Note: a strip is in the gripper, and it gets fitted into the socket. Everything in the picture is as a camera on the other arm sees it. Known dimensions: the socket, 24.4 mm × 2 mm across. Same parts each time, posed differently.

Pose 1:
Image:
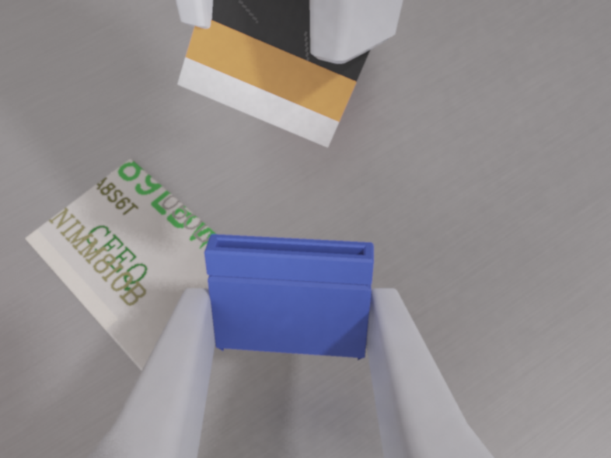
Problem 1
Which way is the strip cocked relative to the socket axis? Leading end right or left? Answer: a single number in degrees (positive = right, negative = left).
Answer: -22.0
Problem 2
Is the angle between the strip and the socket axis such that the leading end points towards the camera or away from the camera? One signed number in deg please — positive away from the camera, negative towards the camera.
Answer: -7.1
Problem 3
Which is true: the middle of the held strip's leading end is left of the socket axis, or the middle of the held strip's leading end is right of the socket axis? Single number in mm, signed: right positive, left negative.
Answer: -5
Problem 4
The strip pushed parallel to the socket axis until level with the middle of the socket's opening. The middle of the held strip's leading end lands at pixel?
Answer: (260, 244)
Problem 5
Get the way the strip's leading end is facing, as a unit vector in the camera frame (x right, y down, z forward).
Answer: [-0.36, 0.82, 0.44]

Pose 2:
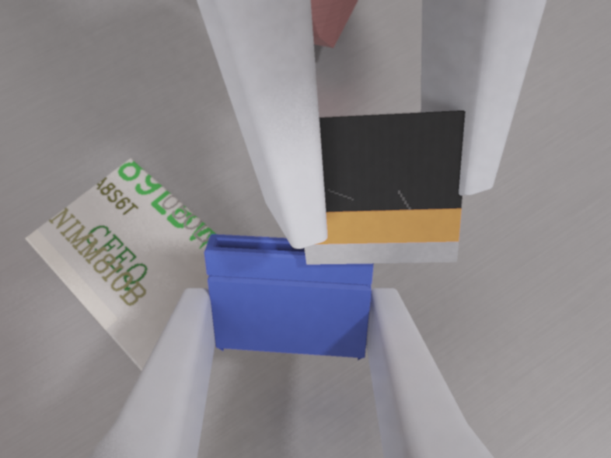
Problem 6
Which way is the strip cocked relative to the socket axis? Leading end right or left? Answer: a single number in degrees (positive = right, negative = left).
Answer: 5.2
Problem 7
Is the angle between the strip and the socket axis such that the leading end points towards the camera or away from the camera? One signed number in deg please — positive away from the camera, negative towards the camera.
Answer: 2.4
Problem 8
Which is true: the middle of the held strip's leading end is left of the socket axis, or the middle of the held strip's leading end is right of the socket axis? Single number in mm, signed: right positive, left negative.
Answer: 15
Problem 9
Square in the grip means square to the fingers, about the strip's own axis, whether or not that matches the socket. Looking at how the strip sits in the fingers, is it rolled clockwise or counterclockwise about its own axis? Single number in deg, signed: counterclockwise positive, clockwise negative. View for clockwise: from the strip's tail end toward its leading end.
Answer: -25.6
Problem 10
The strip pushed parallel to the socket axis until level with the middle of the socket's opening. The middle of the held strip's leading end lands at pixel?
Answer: (379, 267)
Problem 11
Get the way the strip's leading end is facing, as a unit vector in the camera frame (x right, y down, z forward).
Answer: [0.11, 0.78, 0.61]

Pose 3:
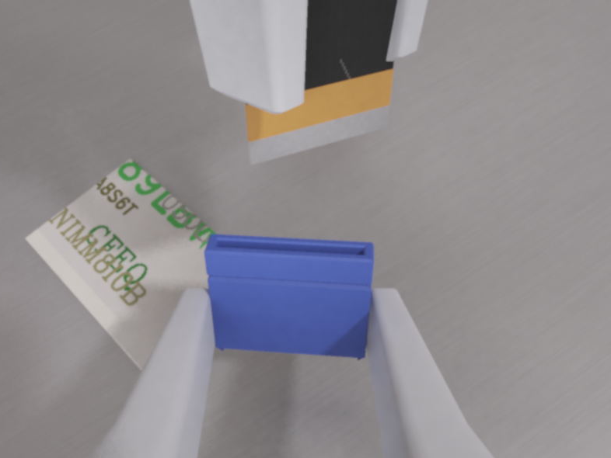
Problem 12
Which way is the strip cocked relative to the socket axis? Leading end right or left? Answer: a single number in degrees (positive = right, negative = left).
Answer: 0.1
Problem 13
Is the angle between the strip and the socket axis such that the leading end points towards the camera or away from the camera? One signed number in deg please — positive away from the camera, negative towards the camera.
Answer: 6.9
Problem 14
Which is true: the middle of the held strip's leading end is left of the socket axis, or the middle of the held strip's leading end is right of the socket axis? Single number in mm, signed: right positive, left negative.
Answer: 5
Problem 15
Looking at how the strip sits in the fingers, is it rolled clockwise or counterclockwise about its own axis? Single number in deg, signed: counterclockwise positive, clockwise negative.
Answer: -22.6
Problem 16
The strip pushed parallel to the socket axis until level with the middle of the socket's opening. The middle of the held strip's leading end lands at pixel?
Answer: (318, 233)
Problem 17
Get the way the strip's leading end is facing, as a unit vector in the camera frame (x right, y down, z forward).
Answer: [0.02, 0.73, 0.68]

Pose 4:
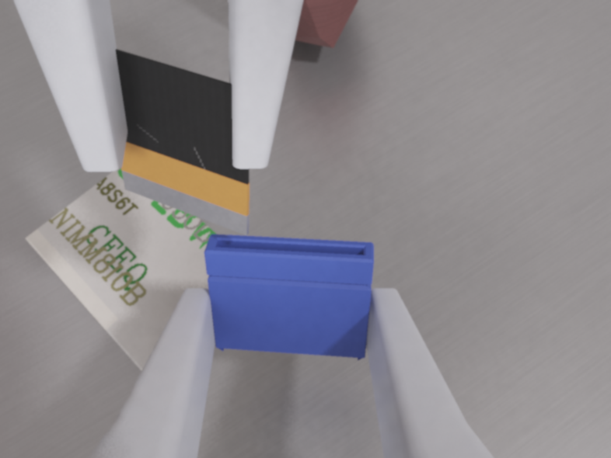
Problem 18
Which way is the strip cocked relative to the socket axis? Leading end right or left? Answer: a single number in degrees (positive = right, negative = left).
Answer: -3.1
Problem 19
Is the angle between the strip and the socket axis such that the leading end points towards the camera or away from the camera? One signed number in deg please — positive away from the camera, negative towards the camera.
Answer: 7.2
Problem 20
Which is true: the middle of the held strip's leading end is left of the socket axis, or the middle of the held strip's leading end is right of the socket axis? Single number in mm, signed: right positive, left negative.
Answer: -16
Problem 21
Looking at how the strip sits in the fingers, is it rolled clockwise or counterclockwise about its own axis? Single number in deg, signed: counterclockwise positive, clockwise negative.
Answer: -31.9
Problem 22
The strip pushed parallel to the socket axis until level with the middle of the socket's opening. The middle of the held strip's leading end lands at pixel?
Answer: (189, 240)
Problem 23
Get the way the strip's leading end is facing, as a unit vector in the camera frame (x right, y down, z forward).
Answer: [-0.06, 0.73, 0.68]

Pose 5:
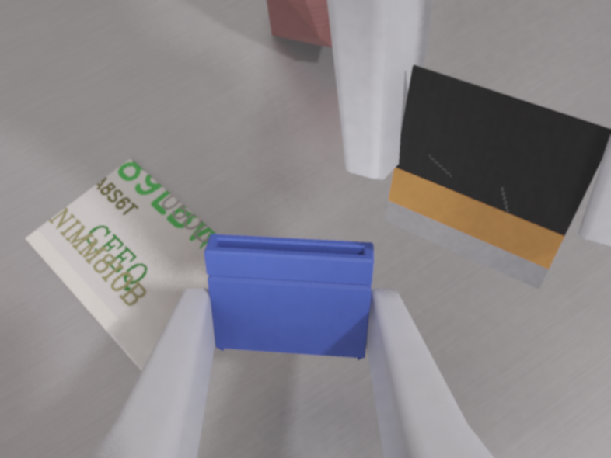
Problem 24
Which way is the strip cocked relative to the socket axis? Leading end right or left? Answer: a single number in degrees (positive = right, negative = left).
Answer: -2.9
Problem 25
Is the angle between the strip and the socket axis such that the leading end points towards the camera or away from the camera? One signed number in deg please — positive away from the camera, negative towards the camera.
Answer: 8.7
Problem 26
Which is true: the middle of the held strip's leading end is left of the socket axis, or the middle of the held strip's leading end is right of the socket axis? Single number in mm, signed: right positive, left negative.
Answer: 25
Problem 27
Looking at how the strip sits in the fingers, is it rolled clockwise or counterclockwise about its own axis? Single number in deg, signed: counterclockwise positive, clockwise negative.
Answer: -2.8
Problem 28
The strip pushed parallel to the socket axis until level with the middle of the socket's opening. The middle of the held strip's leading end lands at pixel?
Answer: (450, 293)
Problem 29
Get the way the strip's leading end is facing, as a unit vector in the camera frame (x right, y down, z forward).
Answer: [-0.02, 0.70, 0.71]

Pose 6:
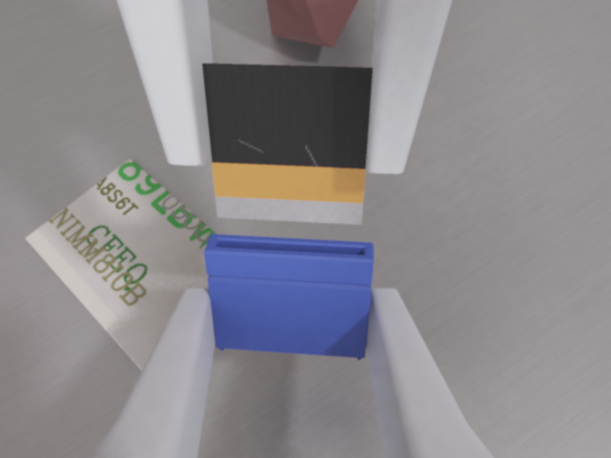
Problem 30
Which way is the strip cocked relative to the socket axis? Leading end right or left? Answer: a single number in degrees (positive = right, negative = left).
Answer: 0.0
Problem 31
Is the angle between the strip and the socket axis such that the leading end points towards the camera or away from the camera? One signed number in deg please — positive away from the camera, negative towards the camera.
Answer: 0.0
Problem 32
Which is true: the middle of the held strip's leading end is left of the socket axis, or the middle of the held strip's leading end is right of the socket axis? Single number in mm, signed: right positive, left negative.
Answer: 0
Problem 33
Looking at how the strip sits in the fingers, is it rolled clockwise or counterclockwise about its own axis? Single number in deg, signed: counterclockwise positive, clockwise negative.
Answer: 0.0
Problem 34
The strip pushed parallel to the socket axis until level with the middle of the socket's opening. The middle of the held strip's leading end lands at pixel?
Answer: (289, 246)
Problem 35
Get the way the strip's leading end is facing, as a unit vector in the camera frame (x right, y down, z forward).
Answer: [0.01, 0.81, 0.59]

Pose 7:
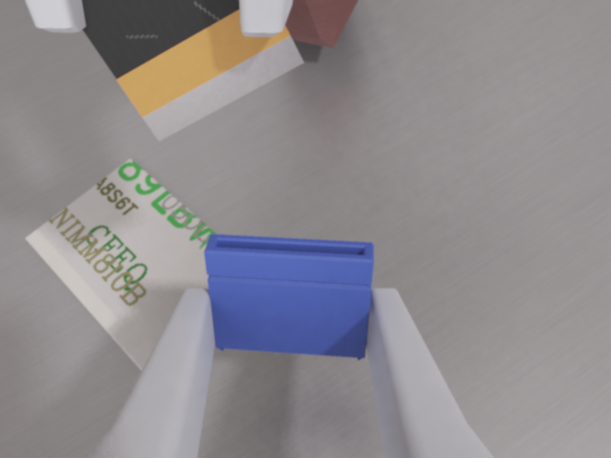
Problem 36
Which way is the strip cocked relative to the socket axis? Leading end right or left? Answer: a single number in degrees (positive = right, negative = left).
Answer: 26.4
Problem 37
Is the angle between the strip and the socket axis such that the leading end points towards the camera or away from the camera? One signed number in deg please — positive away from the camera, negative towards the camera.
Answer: -5.2
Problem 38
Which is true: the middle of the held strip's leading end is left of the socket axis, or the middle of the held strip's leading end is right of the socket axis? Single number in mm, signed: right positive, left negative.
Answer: -8
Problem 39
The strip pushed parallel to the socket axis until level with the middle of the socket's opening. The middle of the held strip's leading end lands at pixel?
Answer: (240, 249)
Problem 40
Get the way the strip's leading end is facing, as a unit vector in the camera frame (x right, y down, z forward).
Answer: [0.46, 0.75, 0.48]

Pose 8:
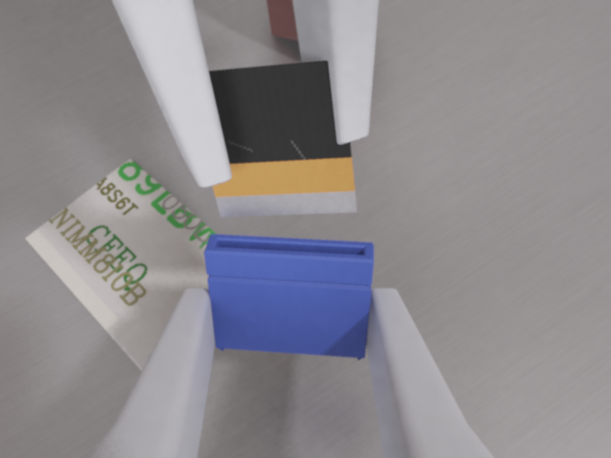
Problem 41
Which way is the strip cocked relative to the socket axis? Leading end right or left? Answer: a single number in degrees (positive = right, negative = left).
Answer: 7.6
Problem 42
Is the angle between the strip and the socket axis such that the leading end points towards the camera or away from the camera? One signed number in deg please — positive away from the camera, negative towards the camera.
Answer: -0.8
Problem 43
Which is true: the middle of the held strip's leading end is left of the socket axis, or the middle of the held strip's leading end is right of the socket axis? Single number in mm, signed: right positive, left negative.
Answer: 0
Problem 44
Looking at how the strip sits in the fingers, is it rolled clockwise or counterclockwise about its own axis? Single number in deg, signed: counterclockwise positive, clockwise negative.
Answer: -29.9
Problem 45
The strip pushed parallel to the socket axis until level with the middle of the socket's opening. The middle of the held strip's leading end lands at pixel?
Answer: (287, 232)
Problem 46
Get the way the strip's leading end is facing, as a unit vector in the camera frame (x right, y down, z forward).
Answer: [0.14, 0.81, 0.57]
